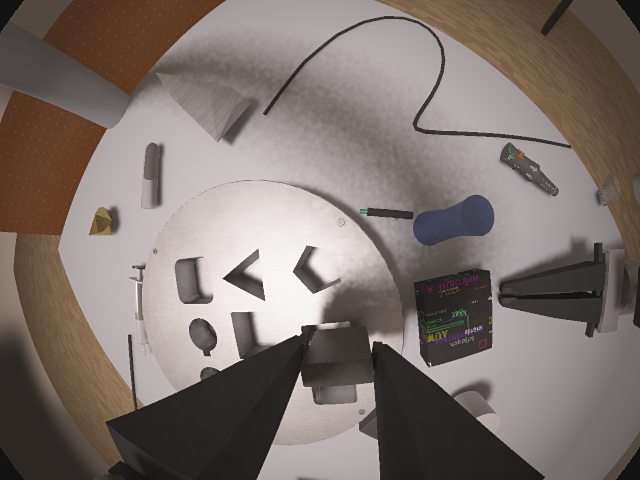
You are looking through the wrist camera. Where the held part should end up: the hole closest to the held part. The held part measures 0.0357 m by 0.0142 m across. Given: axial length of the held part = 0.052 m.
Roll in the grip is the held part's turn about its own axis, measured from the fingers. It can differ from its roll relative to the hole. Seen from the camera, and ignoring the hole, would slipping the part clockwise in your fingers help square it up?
Yes
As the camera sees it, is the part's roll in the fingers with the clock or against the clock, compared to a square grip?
against the clock
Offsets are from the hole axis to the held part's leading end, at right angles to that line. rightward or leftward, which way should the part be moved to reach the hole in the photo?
leftward
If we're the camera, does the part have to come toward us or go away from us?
away from us
